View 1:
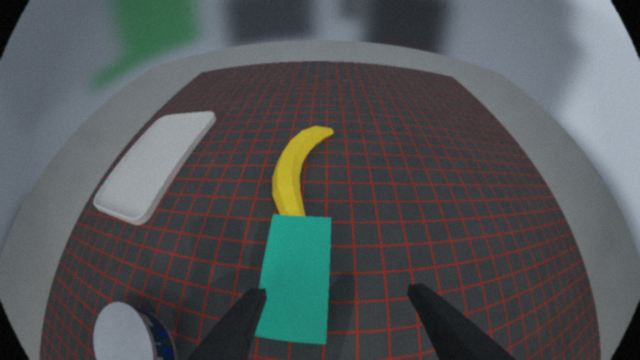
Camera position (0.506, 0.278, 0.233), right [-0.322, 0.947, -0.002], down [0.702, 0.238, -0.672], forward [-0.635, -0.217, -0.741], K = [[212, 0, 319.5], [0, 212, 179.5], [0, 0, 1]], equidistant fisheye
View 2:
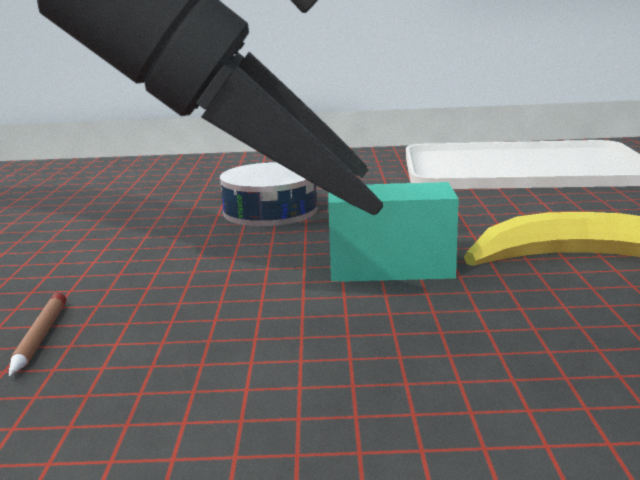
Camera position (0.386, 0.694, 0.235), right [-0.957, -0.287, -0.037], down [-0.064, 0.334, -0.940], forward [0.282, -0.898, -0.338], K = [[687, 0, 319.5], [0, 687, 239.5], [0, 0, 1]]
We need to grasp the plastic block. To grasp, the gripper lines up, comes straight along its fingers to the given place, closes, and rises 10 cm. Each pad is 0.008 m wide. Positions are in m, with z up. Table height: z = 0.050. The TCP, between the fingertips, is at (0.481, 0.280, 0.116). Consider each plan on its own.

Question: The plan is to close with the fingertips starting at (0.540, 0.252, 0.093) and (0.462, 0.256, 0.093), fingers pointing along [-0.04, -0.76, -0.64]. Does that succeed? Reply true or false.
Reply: false

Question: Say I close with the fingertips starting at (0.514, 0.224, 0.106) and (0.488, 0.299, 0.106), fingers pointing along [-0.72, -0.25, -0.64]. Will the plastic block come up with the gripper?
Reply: Yes.

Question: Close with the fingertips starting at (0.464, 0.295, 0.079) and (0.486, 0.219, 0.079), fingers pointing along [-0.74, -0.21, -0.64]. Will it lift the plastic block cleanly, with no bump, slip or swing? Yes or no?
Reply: Yes
